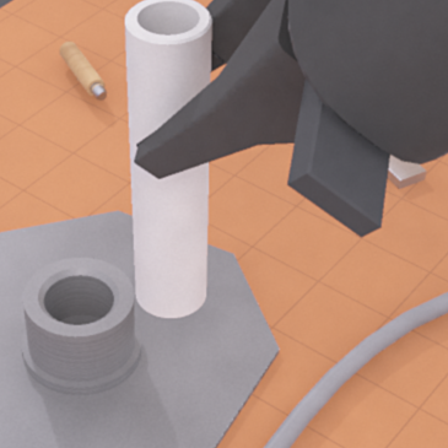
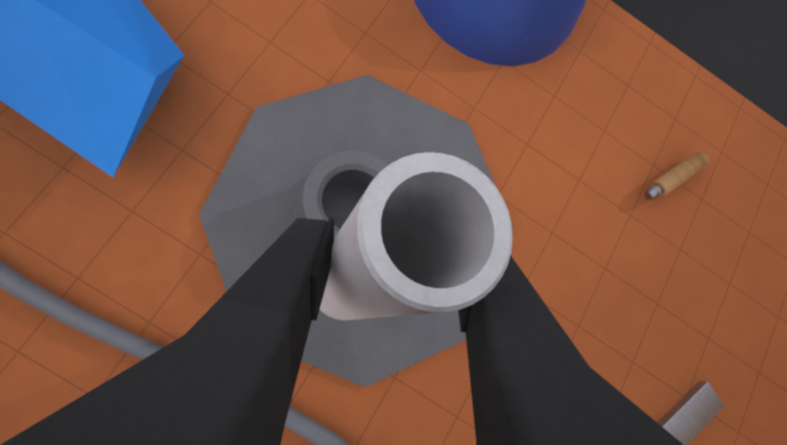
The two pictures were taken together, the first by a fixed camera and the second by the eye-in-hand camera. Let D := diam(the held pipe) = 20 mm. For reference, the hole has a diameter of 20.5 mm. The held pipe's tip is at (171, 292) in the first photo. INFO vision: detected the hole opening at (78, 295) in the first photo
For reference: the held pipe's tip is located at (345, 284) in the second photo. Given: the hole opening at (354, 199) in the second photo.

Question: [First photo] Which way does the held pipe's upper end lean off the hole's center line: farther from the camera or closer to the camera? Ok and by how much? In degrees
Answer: farther, 1 degree
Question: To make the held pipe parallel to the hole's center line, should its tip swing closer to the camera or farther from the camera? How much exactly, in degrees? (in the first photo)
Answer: farther, 1 degree
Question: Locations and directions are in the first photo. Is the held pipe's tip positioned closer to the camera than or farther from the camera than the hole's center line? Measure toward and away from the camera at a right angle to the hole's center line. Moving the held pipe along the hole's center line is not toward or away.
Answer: closer
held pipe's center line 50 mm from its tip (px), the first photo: (169, 150)
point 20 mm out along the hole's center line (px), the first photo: (75, 245)
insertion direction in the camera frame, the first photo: [-0.01, 0.67, 0.74]
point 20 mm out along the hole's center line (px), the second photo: (364, 183)
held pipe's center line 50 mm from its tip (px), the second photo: (378, 264)
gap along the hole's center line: 8 mm
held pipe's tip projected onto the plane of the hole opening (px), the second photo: (342, 286)
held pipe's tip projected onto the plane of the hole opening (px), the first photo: (170, 312)
